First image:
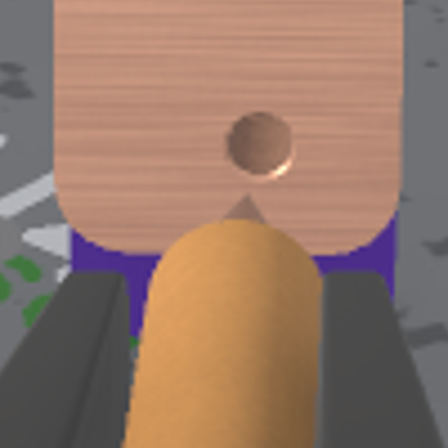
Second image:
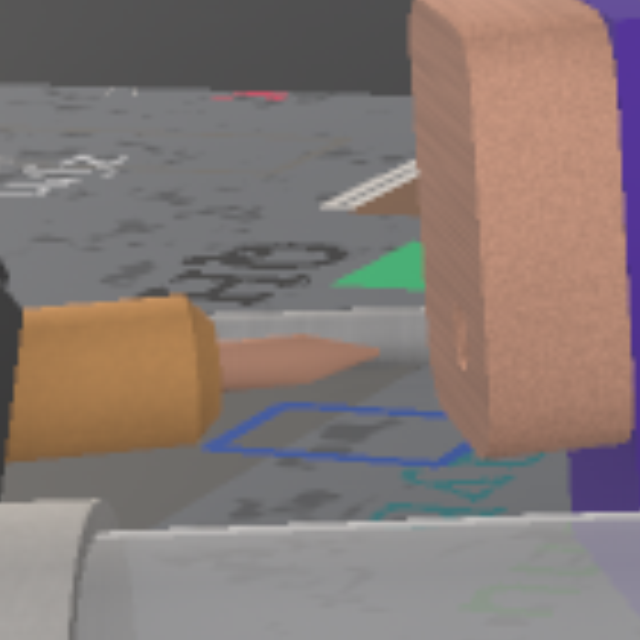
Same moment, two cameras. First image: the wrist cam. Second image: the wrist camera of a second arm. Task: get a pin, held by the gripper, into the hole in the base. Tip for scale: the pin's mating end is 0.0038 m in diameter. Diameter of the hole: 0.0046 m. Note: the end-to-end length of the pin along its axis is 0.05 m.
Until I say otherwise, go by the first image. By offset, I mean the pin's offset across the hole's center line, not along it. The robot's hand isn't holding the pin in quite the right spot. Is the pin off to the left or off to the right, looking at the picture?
It's off to the left.
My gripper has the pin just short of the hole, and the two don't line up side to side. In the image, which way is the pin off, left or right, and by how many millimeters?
Left, 0.6 mm
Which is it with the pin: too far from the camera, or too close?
Too far from the camera, 0.8 mm.
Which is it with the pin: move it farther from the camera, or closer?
Move it closer to the camera, 0.8 mm.
